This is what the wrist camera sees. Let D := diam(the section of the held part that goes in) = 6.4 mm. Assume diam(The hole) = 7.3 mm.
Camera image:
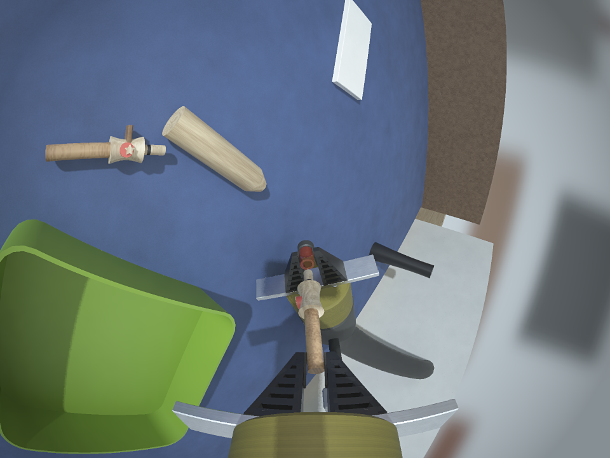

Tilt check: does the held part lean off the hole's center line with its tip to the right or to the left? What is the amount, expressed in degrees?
0 degrees
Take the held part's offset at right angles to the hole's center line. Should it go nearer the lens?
No
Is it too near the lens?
Yes
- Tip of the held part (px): (307, 272)
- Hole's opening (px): (307, 264)
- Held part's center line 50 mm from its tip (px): (312, 332)
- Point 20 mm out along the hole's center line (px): (308, 282)
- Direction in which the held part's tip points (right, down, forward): [-0.05, -0.55, 0.83]
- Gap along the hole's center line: 17.7 mm
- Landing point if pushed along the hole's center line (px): (306, 256)
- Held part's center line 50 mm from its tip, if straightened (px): (312, 332)
